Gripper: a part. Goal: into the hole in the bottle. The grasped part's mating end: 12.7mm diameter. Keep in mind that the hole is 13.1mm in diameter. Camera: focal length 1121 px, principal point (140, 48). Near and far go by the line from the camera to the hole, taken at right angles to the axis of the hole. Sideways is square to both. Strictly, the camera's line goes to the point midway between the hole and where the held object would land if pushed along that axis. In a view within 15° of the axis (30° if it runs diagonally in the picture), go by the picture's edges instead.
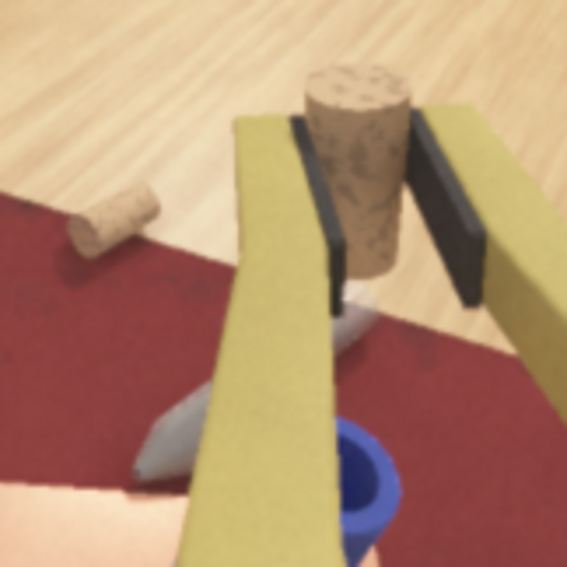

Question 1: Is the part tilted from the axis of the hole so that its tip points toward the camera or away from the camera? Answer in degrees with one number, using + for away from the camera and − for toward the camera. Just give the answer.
-3

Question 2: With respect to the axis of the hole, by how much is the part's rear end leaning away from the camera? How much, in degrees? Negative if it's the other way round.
3

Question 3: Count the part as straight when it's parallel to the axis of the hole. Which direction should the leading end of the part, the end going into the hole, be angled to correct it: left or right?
left

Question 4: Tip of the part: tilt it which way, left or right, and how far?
21° to the left

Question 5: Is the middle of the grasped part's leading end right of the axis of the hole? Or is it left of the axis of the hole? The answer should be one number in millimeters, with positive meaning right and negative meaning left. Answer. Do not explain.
-12.2

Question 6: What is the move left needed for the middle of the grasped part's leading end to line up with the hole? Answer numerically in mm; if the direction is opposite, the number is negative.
-12.2

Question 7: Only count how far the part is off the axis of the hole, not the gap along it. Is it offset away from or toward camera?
Away
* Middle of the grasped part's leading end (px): (353, 254)
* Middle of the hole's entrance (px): (337, 471)
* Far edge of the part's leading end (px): (367, 233)
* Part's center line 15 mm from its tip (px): (355, 158)
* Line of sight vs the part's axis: 56°
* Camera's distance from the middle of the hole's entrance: 17.9 cm
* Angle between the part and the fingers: 90°
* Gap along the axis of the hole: 34.0 mm
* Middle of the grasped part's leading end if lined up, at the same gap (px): (424, 325)
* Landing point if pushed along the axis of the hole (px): (277, 402)
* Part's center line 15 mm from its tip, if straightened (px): (393, 176)
